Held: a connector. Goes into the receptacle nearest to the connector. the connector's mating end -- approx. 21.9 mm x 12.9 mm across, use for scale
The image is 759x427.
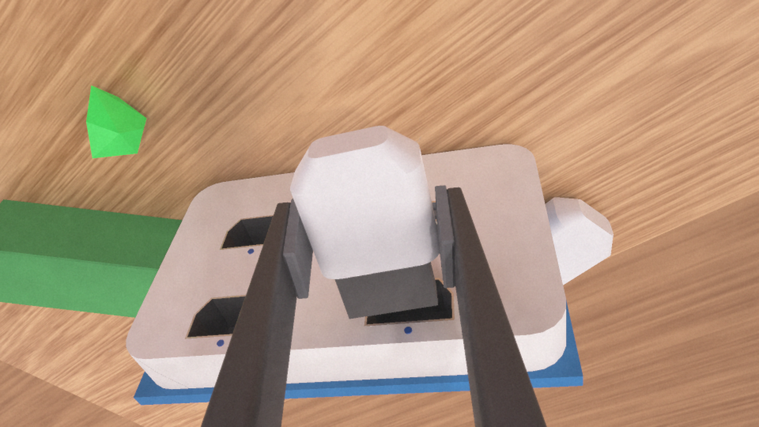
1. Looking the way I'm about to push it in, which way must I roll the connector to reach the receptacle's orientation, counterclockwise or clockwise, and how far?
Clockwise, 5°.
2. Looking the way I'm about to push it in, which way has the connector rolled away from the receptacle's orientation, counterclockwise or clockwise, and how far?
Counterclockwise, 5°.
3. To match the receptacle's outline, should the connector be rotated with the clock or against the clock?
with
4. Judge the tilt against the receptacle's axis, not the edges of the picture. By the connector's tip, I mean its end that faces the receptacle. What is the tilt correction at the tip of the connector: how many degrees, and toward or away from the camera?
8° away from the camera
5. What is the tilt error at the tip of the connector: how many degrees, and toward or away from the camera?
8° toward the camera
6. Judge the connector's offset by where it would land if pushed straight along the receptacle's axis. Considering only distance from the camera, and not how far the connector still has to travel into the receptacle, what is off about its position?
It is too close to the camera
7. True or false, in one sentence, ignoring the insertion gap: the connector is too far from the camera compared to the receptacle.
False, it is not too far from the camera.
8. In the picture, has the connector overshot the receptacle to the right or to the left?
It has overshot to the left.
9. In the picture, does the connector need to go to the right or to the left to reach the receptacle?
It needs to go to the right.
